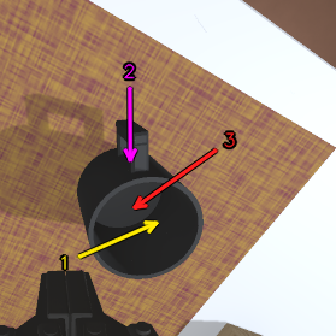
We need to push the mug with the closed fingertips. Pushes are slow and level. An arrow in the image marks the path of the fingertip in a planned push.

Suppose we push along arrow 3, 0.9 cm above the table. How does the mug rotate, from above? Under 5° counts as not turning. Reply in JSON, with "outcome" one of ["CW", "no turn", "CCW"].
{"outcome": "CW"}
